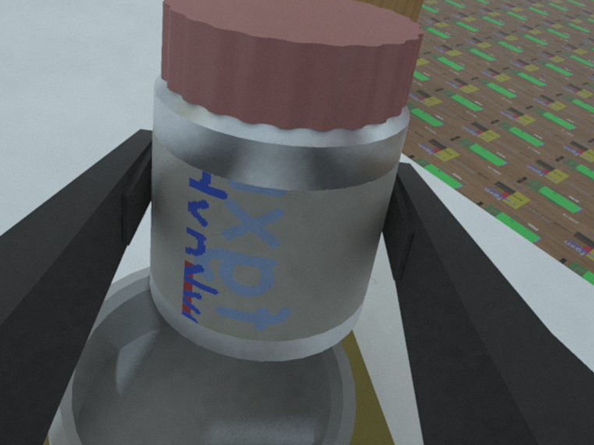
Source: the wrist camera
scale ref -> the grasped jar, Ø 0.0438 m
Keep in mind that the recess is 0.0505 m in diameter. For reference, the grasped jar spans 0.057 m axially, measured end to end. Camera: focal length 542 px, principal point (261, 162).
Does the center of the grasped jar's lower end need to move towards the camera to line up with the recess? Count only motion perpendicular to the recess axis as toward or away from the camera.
Yes

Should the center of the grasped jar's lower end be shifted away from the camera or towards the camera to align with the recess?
Towards

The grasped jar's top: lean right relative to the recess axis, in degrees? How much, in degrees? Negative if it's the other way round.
-3.5

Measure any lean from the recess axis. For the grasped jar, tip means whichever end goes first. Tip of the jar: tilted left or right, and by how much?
Right by 3.5°

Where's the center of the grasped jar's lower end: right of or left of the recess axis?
Right

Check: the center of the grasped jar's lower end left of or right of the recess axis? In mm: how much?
6.6 mm right

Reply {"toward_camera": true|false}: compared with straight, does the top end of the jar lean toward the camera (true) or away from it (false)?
{"toward_camera": false}

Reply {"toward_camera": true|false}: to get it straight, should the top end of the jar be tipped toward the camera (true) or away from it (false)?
{"toward_camera": true}
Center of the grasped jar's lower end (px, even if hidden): (256, 286)
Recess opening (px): (207, 370)
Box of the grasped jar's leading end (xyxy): [160, 232, 351, 360]
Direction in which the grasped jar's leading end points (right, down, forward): [-0.11, 0.89, 0.45]
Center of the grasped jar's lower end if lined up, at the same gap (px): (211, 341)
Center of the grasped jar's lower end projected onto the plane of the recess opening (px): (250, 314)
